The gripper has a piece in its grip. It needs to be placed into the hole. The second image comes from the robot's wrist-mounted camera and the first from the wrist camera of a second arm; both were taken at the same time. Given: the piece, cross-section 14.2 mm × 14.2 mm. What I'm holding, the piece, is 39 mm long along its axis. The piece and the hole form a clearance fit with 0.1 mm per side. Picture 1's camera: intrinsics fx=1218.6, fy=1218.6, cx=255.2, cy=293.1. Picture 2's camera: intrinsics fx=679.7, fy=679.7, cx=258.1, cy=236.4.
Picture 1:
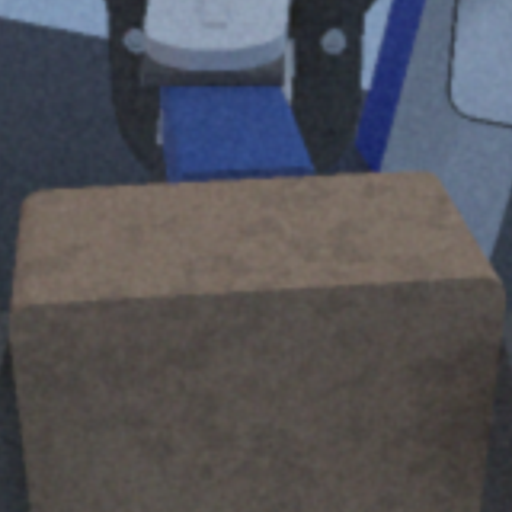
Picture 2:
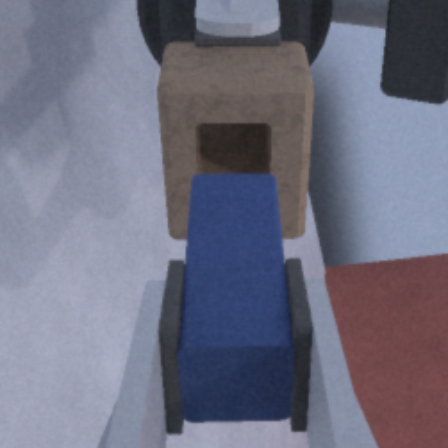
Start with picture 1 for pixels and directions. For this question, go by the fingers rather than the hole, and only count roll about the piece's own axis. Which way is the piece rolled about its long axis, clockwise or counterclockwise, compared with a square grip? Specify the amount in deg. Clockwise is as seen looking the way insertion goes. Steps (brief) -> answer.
Across its tip, its midline runs from (180, 234) to (314, 226)
Square in the fingers, that would run from (180, 234) to (314, 226)
So it's rolled about 0°
Answer: 0°

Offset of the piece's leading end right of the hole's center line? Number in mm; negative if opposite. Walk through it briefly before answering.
Tip at (247, 230), hole at (269, 318)
Gap along the axis ≈ 17.9 mm
Pushed straight in, it lands at (269, 318)
Its miss has a component of 0.6 px right
Scale that way ≈ 10.79 px/mm
Offset = 0.6 / 10.79 = 0.1 mm
Answer: 0.1

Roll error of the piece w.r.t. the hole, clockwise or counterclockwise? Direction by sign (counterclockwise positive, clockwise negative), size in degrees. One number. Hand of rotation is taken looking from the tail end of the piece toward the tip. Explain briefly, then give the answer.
Across its tip, its midline runs from (180, 234) to (314, 226)
Matched to the hole, that would run from (180, 234) to (314, 226)
So it's rolled about 0°
Answer: 0

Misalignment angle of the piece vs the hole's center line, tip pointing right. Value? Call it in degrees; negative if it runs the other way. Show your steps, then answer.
Tip at (247, 230)
30 mm back along its center line: (220, 121)
If it were straight, that would be at (220, 122)
The difference has a component of 0.1 px right
At about 7.91 px/mm, that's 0.1 / 7.91 = 0.0 mm
Its tail end leans asin(0.0 / 30) = 0° that way
Answer: 0
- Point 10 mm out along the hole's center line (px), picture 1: (256, 266)
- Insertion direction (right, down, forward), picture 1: [0.12, 0.50, -0.86]
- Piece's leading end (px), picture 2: (234, 209)
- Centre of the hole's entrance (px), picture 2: (233, 156)
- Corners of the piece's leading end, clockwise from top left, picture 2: (190, 174), (276, 173), (274, 241), (194, 242)
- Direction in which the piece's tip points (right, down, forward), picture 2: [-0.04, -0.60, 0.80]
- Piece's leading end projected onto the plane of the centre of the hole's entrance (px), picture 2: (233, 156)
